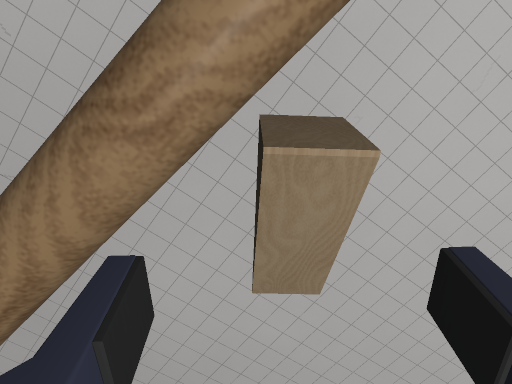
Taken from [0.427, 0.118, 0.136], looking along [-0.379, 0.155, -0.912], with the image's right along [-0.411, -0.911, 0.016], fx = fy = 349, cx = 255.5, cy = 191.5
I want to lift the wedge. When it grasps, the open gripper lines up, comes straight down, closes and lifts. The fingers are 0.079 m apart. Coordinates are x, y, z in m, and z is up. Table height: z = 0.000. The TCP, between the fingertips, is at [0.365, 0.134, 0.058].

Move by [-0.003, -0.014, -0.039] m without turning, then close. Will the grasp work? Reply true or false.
true
